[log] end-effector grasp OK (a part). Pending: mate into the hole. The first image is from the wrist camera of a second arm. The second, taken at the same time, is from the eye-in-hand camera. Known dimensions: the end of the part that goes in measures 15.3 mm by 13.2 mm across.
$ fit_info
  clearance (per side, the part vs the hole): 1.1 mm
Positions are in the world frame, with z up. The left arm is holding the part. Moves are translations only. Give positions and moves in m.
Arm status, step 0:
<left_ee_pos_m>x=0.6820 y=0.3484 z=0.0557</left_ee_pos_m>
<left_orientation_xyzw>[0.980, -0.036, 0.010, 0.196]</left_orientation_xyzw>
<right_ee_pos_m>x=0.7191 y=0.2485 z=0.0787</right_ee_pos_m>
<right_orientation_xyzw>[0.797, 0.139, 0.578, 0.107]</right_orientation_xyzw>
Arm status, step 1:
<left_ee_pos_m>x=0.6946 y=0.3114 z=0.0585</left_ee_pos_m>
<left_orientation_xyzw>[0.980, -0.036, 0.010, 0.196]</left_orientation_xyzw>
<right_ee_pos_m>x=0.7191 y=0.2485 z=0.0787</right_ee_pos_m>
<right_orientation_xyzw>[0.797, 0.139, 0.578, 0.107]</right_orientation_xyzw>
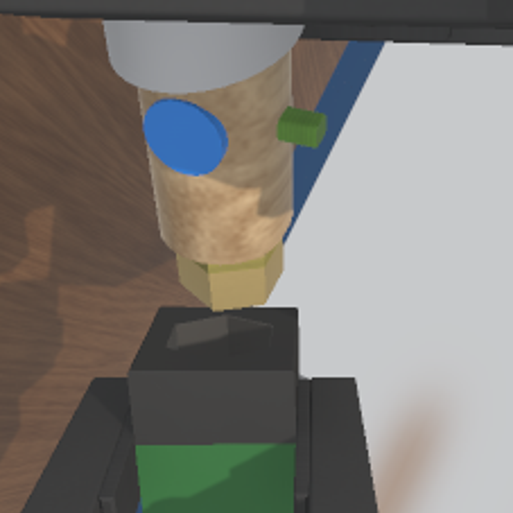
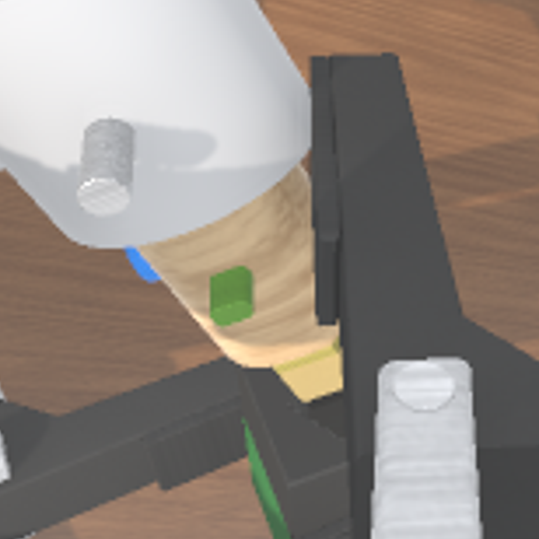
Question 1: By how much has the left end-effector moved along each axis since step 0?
x=0.0126 y=-0.0370 z=0.0028
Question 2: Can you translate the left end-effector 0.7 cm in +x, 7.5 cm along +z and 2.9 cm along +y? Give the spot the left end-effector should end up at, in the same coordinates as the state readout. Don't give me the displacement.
x=0.7016 y=0.3404 z=0.1335
